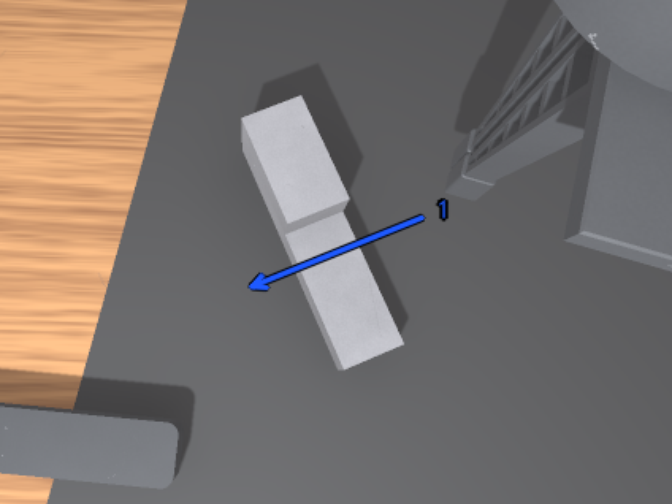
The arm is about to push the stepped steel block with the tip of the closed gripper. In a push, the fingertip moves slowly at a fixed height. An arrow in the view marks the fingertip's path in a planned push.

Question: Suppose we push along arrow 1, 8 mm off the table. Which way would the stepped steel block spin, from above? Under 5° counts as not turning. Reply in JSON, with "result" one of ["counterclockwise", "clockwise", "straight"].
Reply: {"result": "clockwise"}

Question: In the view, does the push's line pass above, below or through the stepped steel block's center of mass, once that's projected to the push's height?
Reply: Below it

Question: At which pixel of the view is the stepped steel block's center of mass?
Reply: (309, 216)

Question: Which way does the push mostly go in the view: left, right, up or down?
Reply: left

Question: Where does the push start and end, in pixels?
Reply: From (421, 217) to (252, 286)
